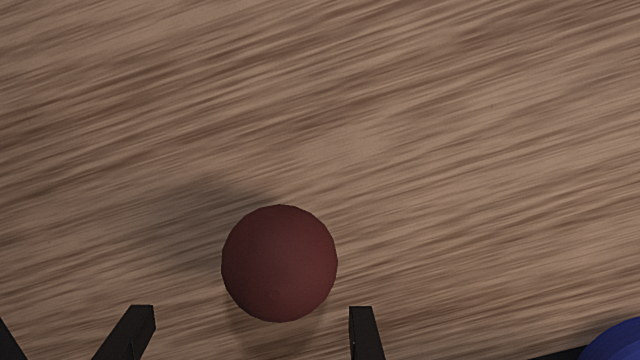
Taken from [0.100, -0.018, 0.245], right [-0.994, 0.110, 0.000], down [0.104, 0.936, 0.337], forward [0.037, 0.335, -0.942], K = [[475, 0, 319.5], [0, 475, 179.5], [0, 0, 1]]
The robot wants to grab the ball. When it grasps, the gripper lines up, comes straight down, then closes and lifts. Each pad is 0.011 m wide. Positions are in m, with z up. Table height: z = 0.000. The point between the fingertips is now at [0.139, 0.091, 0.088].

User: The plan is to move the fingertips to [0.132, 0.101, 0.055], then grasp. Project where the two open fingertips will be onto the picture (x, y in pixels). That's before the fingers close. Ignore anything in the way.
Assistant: [196, 288] and [360, 289]

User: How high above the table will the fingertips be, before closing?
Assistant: 0.055 m

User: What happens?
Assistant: It slips out of the fingers as they lift.
